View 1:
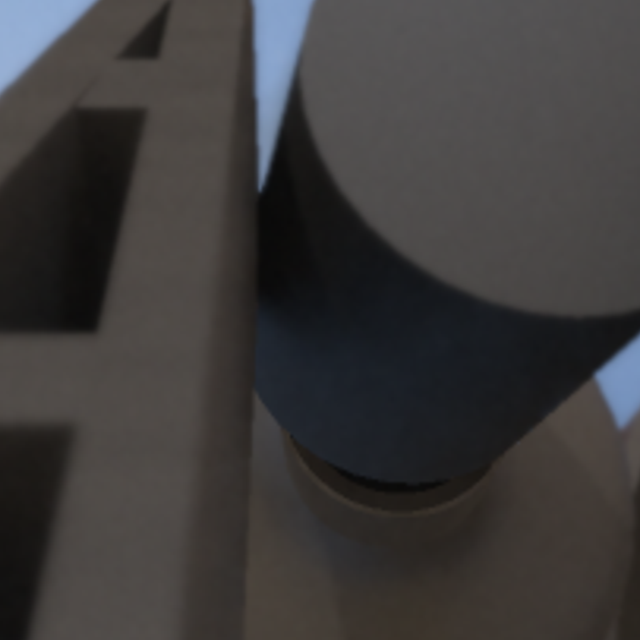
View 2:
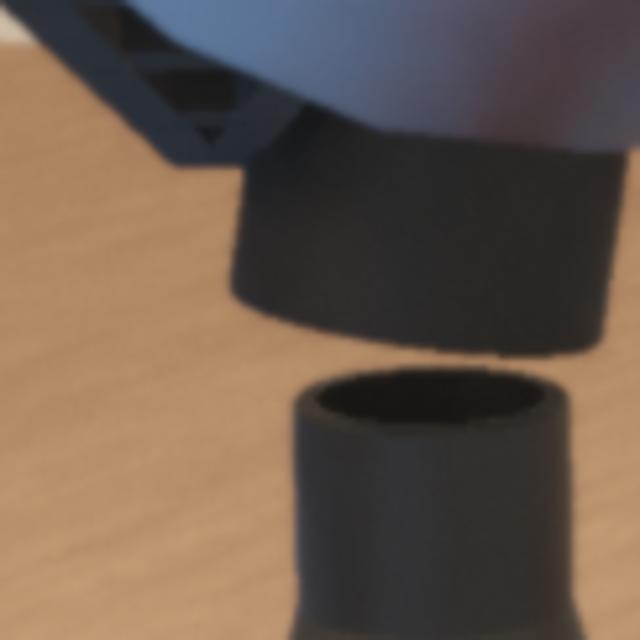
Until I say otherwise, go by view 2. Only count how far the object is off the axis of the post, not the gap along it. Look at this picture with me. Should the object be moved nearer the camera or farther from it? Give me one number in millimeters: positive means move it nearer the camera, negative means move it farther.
+4 mm
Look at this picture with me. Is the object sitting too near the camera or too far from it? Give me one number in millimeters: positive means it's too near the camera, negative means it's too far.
-4 mm
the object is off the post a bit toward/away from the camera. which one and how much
away, 4 mm
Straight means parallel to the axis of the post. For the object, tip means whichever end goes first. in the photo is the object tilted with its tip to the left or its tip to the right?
left
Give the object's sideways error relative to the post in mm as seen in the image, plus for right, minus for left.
-1 mm
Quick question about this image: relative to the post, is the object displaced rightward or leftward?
It's displaced leftward.
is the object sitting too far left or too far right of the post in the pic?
too far left
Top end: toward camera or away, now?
away
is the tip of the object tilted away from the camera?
no
